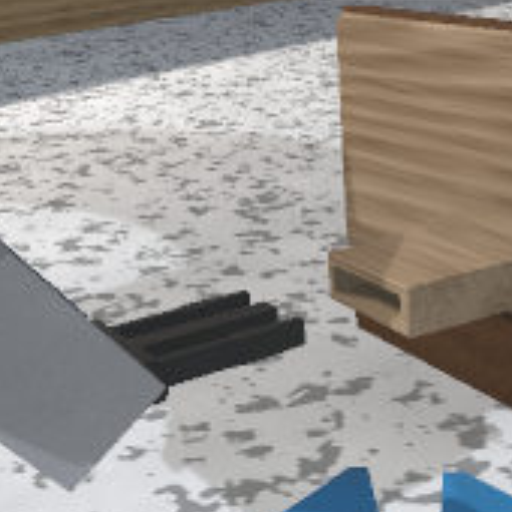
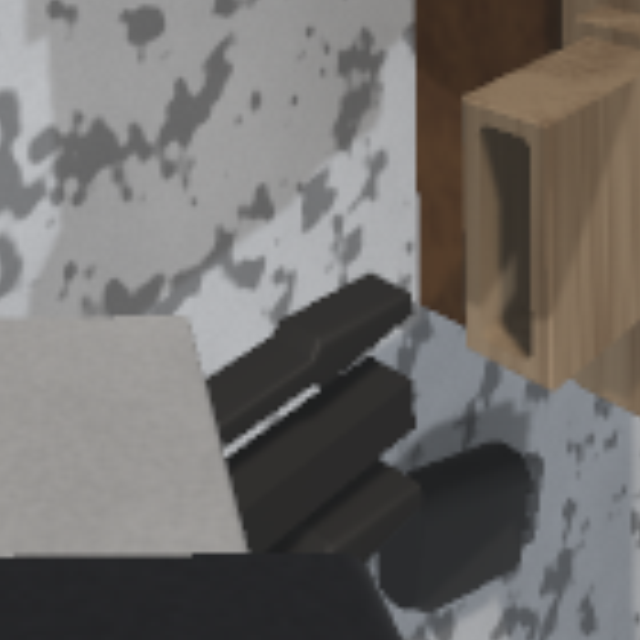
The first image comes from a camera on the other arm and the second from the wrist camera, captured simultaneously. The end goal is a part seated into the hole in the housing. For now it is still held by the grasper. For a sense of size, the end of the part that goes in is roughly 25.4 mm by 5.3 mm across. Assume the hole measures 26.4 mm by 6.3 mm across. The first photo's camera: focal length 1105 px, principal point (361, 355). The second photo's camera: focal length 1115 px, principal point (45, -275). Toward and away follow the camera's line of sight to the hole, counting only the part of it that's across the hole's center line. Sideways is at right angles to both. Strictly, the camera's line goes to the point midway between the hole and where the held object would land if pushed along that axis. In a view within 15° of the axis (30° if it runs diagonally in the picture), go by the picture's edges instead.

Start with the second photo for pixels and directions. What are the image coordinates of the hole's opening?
(504, 241)
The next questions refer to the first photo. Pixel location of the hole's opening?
(365, 293)
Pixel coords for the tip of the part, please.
(273, 316)
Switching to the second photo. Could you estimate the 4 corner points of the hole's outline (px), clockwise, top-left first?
(478, 122), (529, 139), (531, 363), (481, 338)
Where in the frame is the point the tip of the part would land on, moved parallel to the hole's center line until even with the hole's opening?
(524, 295)
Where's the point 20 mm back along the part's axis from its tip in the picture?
(260, 491)
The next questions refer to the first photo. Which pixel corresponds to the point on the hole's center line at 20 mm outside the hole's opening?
(282, 314)
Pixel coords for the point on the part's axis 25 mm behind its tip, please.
(157, 350)
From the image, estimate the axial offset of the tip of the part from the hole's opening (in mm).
25 mm
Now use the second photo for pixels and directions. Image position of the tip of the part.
(394, 388)
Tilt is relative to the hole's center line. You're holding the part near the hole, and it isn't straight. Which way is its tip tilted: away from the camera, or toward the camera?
toward
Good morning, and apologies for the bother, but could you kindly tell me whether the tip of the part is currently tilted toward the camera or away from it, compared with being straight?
Toward
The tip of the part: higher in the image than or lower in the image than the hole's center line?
Lower
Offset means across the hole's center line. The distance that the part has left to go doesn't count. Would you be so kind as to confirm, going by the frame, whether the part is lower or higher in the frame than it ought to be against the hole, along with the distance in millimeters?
Lower, 5 mm
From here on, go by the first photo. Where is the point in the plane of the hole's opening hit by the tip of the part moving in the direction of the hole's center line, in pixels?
(379, 289)
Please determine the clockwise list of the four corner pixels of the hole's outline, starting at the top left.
(332, 264), (400, 295), (401, 324), (334, 291)
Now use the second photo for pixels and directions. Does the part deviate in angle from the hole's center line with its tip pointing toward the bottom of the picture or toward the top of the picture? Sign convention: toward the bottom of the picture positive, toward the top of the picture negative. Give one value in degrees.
-1.4
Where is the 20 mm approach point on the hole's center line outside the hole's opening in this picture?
(402, 307)
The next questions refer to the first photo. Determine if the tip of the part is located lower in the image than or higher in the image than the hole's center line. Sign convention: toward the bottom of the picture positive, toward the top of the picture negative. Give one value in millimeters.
0
